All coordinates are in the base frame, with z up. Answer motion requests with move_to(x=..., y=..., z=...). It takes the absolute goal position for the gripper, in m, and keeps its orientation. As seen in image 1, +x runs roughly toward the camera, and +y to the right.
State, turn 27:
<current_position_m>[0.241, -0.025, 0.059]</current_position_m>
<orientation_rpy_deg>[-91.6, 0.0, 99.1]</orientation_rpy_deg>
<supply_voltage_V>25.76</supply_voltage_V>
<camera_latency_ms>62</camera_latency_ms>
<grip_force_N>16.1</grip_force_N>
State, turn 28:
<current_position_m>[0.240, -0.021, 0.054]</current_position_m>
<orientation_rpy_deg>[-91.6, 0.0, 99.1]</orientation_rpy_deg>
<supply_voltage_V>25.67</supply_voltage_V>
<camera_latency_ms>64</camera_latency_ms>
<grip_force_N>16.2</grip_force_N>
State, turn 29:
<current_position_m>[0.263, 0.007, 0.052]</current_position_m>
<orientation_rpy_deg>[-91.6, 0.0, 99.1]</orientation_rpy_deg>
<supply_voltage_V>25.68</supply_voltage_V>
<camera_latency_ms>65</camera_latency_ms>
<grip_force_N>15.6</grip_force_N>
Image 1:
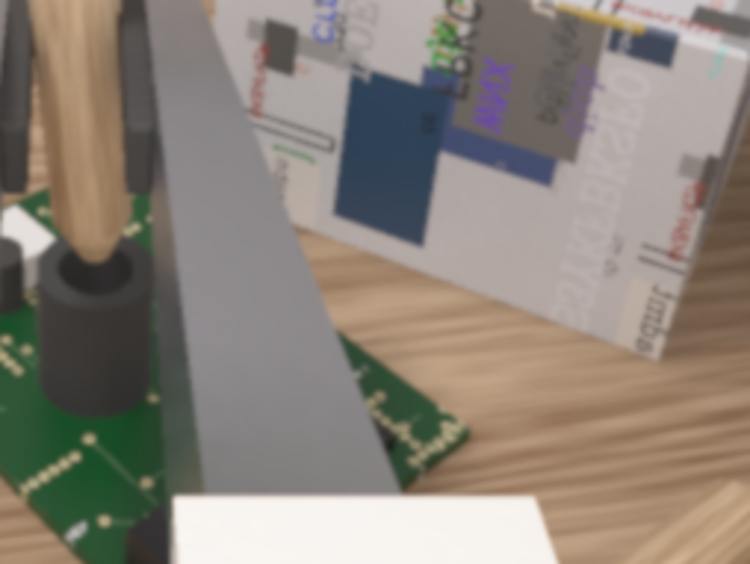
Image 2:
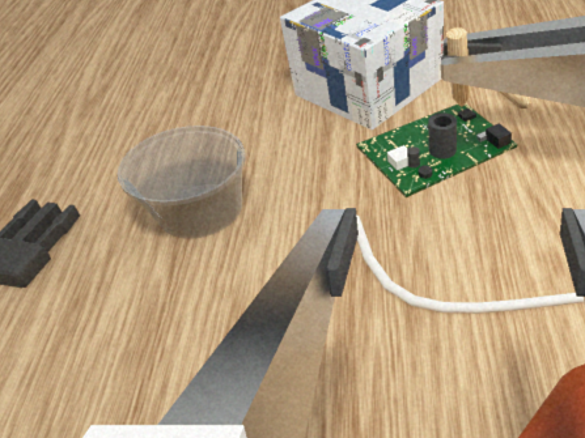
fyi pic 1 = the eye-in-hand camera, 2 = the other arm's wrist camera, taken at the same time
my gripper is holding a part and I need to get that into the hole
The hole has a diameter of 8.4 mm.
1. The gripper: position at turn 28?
[0.240, -0.021, 0.054]
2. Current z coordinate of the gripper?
0.052 m
